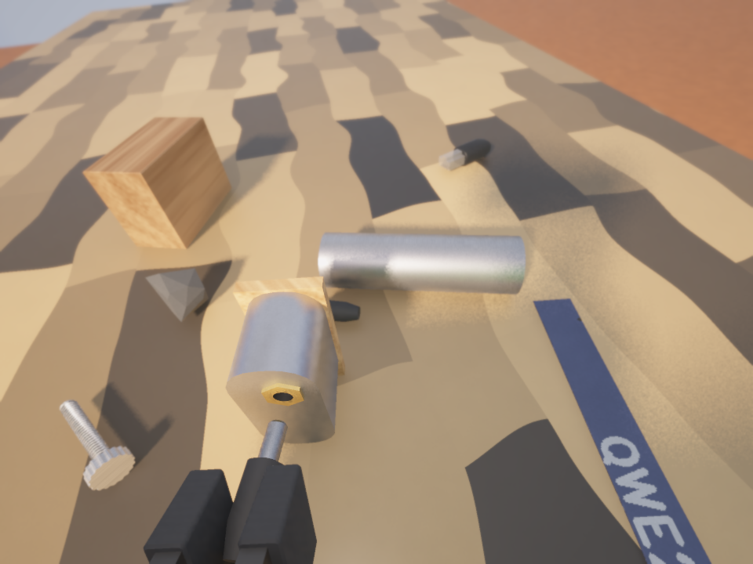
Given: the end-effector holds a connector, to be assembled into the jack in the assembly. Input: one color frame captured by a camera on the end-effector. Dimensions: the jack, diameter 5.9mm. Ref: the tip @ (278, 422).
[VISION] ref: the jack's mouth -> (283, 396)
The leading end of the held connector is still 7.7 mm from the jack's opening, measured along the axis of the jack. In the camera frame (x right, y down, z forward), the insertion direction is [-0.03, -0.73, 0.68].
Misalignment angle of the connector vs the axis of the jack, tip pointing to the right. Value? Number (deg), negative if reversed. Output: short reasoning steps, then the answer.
Tip at (278, 422)
10 mm back along its center line: (267, 460)
If it were straight, that would be at (272, 461)
The difference has a component of 5.1 px to the left
At about 3.96 px/mm, that's 5.1 / 3.96 = 1.3 mm
Its tail end leans asin(1.3 / 10) = 7° that way, so its tip points to the right
Final answer: 7
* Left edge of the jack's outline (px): (272, 396)
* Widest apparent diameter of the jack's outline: 20 px
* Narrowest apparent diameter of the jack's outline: 9 px
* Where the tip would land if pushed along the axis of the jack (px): (282, 396)
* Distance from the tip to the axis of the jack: 0.2 mm
